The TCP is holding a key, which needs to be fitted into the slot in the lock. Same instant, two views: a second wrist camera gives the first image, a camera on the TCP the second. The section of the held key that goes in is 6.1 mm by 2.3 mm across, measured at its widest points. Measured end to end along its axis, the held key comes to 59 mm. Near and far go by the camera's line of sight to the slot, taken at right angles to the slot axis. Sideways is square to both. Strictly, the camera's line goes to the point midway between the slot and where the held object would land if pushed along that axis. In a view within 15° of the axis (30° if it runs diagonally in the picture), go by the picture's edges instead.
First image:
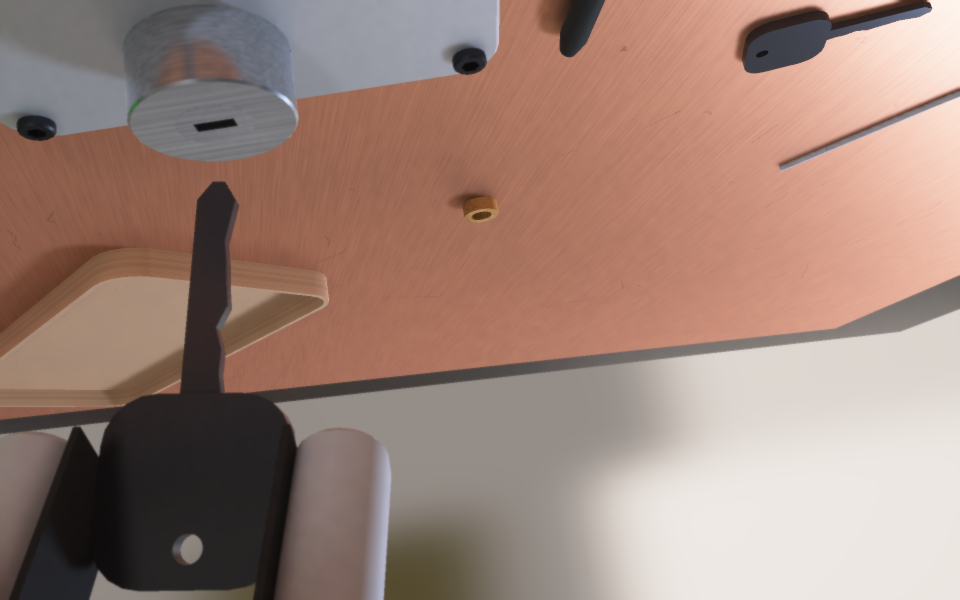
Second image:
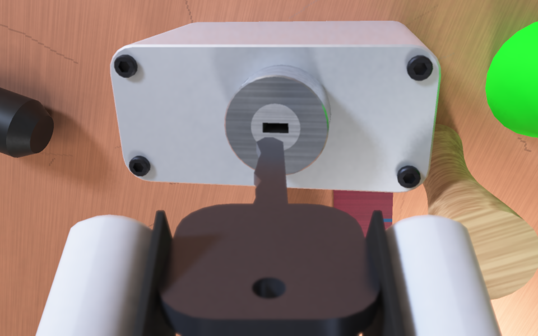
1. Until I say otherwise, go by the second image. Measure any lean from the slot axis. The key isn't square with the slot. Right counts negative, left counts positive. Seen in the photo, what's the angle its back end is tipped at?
-8°

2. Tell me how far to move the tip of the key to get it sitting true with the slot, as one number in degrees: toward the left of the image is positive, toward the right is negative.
-8°
